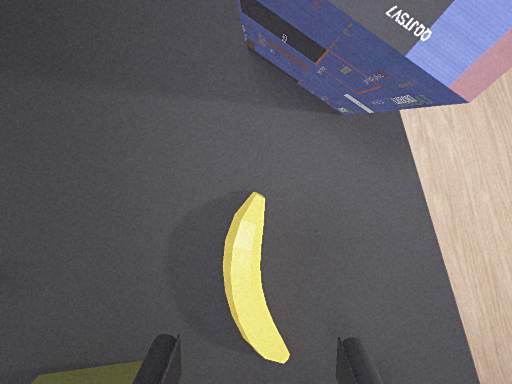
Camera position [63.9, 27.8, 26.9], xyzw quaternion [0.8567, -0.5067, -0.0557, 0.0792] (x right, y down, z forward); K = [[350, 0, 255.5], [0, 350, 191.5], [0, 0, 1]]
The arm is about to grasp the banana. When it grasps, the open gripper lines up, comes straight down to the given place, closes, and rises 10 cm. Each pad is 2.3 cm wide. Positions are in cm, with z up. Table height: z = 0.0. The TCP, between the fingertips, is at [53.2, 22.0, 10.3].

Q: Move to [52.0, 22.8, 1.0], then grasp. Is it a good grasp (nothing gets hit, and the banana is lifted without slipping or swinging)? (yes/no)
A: yes

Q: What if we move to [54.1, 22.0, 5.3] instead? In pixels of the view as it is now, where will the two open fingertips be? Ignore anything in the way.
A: [203, 294] and [328, 296]

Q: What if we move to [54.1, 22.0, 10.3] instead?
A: [188, 340] and [345, 343]
